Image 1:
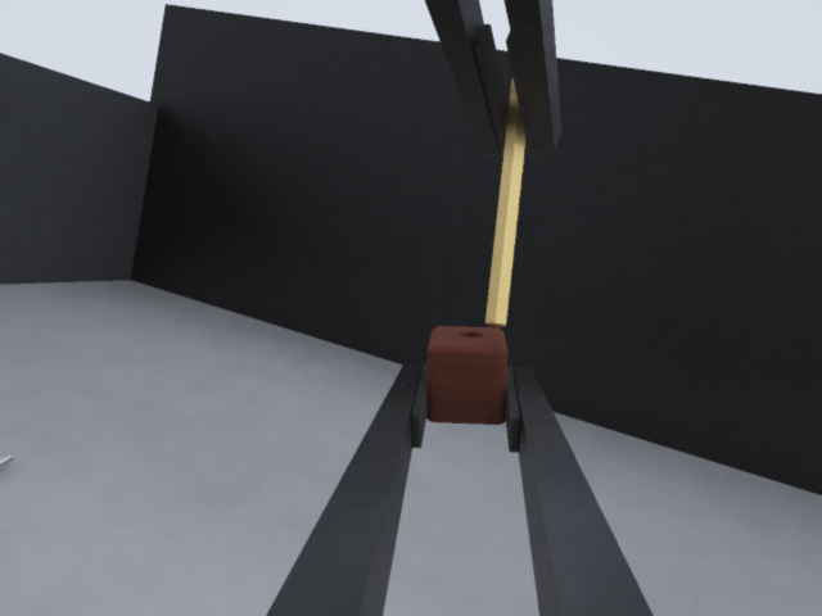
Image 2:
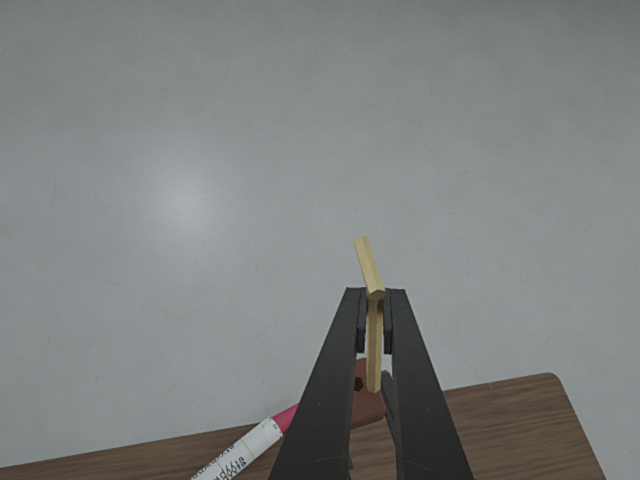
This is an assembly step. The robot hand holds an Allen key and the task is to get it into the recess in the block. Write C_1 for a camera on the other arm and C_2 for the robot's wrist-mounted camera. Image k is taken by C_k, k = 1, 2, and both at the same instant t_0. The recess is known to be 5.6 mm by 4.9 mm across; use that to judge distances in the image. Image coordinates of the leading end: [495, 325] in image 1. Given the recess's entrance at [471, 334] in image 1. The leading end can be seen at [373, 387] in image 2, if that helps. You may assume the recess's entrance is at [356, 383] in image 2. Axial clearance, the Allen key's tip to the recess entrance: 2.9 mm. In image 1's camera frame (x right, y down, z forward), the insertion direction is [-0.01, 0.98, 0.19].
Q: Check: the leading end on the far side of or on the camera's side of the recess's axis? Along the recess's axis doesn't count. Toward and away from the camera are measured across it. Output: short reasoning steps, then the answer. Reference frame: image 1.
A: Leading end at [495, 325], recess at [471, 334]
Gap along the axis ≈ 2.9 mm
Pushed straight in, it lands at [495, 338]
Its miss has a component of 3.5 px towards the camera
Scale that way ≈ 1.09 px/mm
Offset = 3.5 / 1.09 = 3.2 mm
Answer: Camera's side
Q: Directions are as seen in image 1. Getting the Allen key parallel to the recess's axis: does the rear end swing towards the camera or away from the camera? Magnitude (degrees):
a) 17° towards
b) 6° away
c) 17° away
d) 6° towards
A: a
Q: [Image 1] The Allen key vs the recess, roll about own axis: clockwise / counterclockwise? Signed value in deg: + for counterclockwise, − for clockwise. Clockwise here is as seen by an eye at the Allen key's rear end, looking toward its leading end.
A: -6
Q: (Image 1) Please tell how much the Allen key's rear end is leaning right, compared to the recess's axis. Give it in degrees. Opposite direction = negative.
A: 5
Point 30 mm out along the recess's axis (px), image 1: [474, 195]
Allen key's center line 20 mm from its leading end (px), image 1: [505, 233]
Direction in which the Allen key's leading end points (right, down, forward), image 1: [-0.12, 0.99, -0.10]
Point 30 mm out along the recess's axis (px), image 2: [355, 363]
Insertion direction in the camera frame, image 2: [0.07, 0.46, 0.88]
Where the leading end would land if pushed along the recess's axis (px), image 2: [373, 389]
